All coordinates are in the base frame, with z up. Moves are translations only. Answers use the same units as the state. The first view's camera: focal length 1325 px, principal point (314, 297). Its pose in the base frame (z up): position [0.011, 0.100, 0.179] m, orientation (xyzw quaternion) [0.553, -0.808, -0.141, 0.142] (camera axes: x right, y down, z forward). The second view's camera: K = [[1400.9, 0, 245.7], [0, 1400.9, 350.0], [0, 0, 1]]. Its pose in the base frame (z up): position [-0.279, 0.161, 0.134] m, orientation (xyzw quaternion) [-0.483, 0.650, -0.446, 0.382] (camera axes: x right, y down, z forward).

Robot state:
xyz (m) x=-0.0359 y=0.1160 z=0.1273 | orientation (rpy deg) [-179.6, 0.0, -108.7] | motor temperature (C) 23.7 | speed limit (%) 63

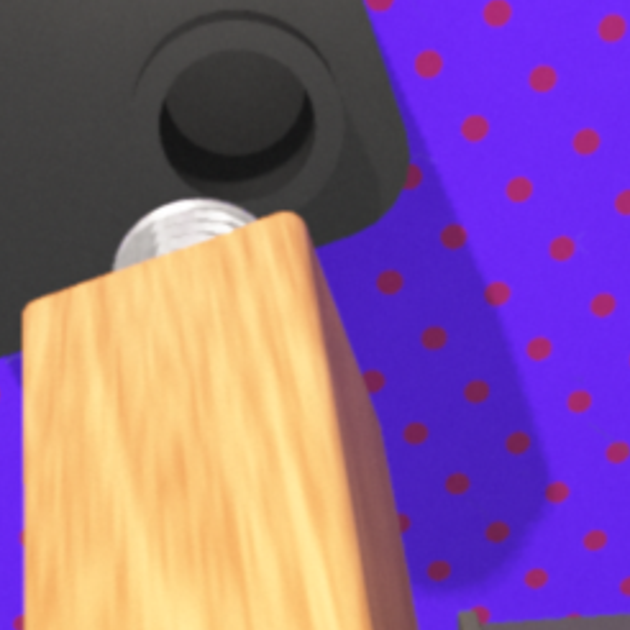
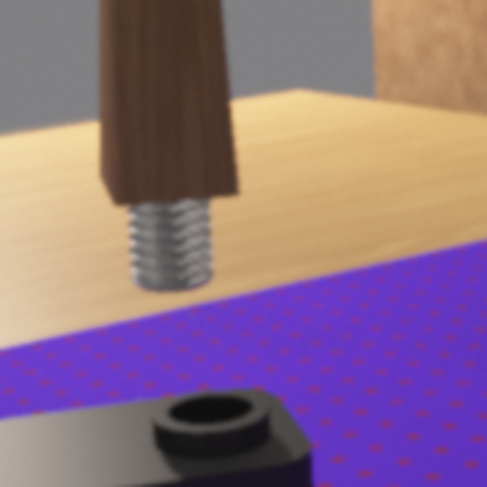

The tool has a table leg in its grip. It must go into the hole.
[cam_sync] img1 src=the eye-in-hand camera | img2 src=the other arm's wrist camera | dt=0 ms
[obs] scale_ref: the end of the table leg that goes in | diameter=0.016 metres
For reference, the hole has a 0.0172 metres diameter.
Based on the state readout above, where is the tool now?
x=-0.0359 y=0.1160 z=0.1273
